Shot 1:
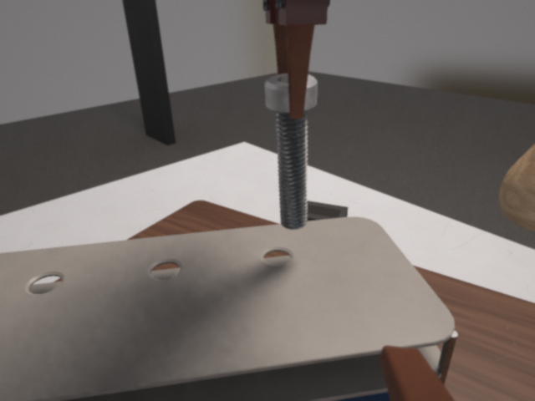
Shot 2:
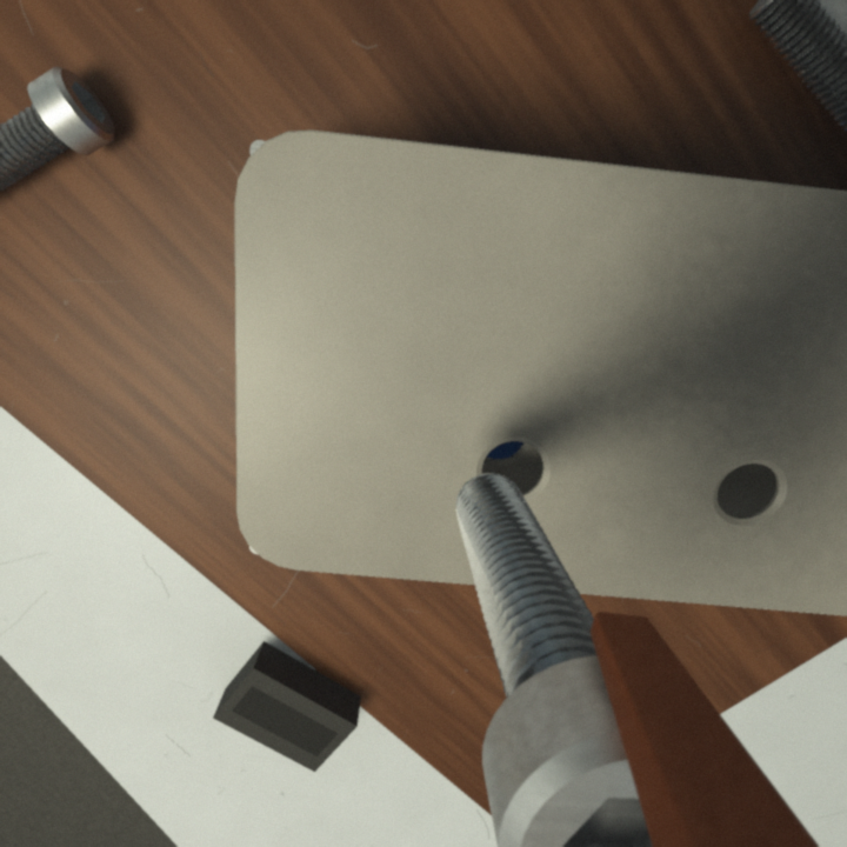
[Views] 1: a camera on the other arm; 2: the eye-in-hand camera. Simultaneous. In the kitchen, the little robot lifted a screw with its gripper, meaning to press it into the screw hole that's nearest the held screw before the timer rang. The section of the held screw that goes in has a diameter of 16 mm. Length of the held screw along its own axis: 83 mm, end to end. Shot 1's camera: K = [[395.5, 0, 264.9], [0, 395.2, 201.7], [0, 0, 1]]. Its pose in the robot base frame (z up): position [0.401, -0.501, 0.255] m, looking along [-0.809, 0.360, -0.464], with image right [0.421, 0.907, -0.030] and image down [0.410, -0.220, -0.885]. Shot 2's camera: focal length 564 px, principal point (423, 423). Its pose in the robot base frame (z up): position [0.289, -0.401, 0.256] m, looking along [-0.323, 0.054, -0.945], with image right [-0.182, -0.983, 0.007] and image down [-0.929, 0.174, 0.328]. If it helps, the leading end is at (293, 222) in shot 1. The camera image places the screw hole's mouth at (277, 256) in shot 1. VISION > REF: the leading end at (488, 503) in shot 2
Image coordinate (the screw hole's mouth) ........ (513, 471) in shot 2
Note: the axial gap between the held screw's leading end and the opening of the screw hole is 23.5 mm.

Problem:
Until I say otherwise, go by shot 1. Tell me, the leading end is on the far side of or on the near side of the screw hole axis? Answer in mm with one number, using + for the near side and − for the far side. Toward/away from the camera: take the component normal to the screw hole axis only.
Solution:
-0.4
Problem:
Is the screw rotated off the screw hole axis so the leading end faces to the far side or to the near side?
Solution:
far side
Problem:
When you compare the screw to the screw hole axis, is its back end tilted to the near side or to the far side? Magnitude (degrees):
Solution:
4.9° to the near side
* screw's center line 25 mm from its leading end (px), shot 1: (292, 185)
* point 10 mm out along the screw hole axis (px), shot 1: (276, 242)
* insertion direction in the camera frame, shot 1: [0.03, 0.89, 0.46]
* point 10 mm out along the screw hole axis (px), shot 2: (519, 487)
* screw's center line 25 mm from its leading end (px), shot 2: (509, 554)
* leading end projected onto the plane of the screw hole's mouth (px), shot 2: (478, 463)
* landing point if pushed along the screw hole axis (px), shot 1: (293, 255)
